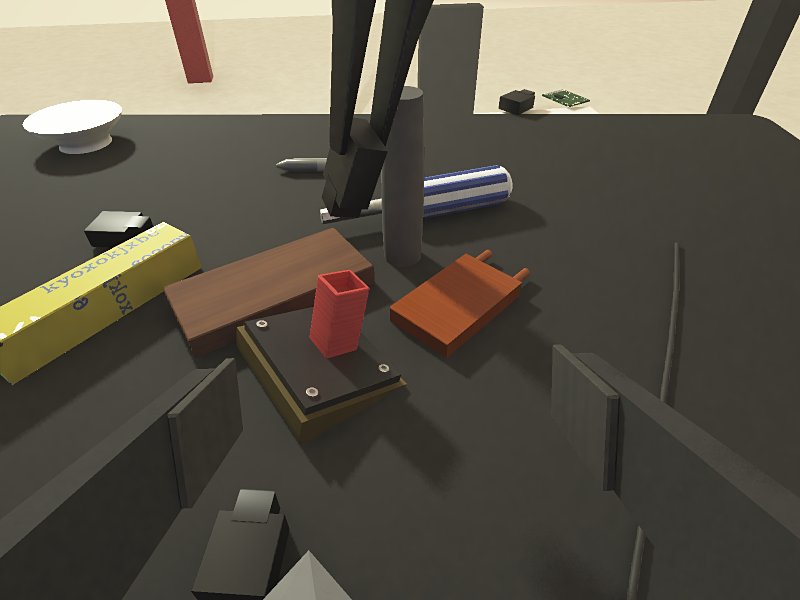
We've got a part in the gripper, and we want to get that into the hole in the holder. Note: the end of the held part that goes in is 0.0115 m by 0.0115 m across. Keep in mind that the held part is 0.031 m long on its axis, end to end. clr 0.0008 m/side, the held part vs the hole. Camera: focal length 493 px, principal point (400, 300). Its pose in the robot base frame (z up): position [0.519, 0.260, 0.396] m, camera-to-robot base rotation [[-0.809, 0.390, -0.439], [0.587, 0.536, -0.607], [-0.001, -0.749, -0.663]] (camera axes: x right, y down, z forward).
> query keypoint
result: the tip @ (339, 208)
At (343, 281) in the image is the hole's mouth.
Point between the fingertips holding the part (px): (356, 151)
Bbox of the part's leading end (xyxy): [322, 198, 357, 217]
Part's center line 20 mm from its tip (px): (353, 161)
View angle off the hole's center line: 59°
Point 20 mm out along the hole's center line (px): (351, 237)
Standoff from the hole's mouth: 30.0 mm
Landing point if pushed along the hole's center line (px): (329, 276)
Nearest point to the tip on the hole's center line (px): (355, 213)
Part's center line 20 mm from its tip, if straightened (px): (347, 156)
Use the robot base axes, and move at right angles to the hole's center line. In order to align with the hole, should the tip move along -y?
No
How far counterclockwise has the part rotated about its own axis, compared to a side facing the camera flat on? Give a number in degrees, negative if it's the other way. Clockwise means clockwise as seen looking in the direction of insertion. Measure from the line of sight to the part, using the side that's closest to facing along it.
27
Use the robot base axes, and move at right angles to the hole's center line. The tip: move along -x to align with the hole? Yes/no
Yes
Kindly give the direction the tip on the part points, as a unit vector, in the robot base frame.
[0.26, -0.20, -0.95]
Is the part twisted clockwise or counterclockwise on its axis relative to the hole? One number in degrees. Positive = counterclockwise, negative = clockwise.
-12
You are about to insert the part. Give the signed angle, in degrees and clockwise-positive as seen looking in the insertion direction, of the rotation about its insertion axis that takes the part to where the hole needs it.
-12°
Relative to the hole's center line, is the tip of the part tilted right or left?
Left
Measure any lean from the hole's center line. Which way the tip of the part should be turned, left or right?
It should be turned to the right.
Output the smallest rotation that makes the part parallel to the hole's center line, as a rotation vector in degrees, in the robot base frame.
[11, 0, 3]
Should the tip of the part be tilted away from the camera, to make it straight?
No
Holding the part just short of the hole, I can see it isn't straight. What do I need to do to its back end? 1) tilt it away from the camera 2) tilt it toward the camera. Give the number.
1
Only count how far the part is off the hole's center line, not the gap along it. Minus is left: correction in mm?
6.1 mm
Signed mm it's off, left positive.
6.1 mm
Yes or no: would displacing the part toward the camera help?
Yes
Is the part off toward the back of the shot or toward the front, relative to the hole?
Toward the back
